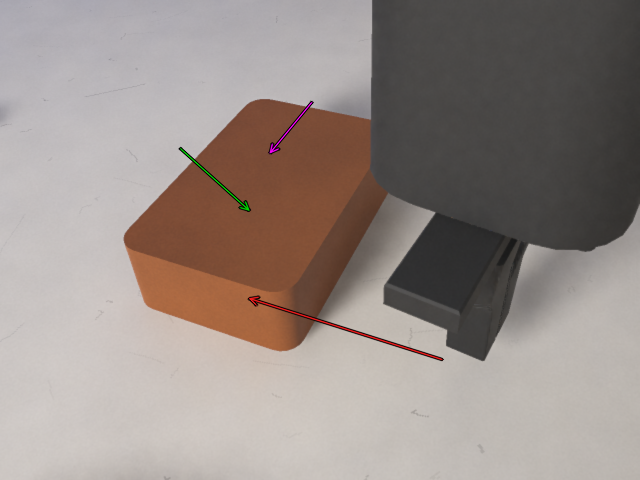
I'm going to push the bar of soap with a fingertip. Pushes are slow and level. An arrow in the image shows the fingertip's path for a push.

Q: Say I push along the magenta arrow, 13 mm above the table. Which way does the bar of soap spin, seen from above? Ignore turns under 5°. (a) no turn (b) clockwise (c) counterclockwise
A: c
